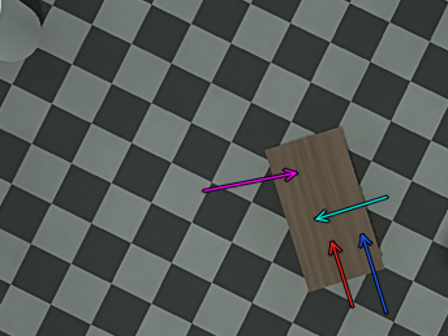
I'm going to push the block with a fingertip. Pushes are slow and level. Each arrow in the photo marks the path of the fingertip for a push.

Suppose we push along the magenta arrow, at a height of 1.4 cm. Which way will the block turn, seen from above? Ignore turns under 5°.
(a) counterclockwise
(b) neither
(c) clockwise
c
